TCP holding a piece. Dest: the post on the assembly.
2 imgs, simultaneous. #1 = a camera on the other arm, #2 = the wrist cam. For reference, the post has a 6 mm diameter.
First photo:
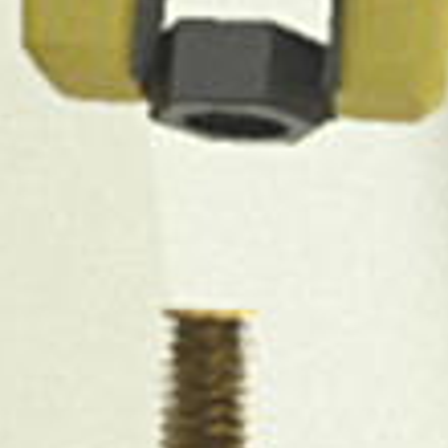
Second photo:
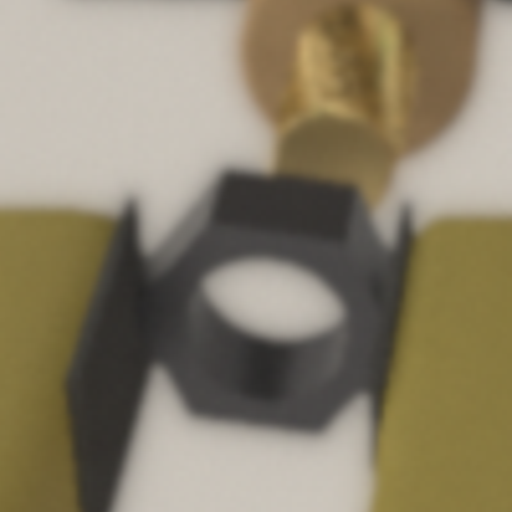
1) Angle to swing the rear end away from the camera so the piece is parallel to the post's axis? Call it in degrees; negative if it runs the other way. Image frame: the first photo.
-9

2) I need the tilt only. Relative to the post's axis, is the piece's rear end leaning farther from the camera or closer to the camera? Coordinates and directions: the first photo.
farther

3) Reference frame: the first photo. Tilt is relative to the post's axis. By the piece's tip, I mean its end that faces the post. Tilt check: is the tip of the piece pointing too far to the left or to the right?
left

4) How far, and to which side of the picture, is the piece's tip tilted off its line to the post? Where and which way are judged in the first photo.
3° to the left
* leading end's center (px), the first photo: [236, 125]
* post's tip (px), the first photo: [208, 308]
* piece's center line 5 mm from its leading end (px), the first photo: [242, 44]
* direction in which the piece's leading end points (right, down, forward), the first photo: [-0.07, 0.99, -0.12]
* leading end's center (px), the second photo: [281, 268]
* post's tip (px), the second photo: [331, 170]
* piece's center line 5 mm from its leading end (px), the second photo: [266, 332]
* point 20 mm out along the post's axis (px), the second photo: [290, 345]
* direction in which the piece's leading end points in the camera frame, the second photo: [0.00, -0.54, 0.84]
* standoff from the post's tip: 11.0 mm
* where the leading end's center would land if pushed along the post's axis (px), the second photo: [304, 177]
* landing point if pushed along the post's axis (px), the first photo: [229, 309]
